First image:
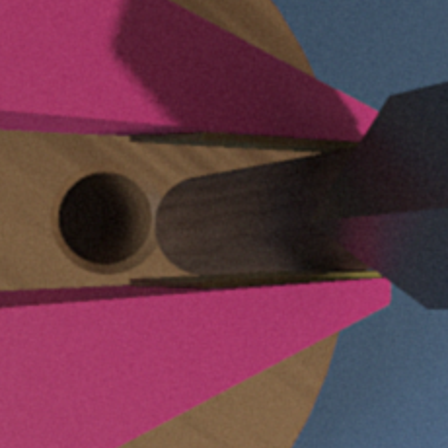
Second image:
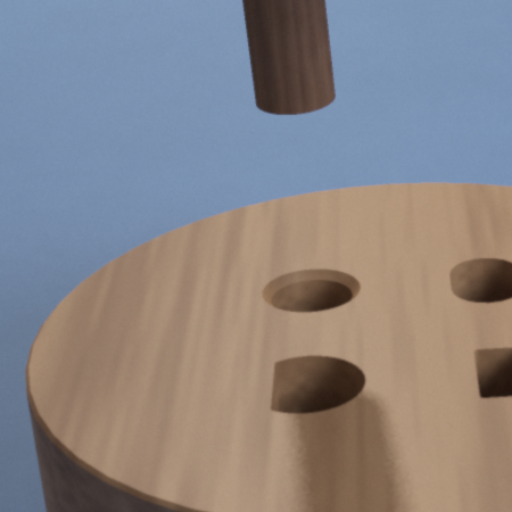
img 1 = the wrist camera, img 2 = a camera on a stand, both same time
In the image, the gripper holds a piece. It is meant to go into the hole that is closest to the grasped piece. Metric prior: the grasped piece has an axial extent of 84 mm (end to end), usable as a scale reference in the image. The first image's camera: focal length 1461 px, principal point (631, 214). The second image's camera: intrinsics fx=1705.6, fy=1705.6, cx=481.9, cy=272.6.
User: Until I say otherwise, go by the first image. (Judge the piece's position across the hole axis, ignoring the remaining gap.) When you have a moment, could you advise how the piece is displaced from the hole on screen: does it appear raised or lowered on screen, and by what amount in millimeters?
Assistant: Lowered, 0.9 mm
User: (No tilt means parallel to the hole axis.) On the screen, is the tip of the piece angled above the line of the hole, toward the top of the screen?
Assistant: No
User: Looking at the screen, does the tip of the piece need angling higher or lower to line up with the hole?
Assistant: Higher
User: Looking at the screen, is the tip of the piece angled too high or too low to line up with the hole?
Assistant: Too low
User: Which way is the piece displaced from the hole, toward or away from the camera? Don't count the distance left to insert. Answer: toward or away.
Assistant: away
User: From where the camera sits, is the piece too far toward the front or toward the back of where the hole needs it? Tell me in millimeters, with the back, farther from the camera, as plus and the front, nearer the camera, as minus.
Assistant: +1.3 mm
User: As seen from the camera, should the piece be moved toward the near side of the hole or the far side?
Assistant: near
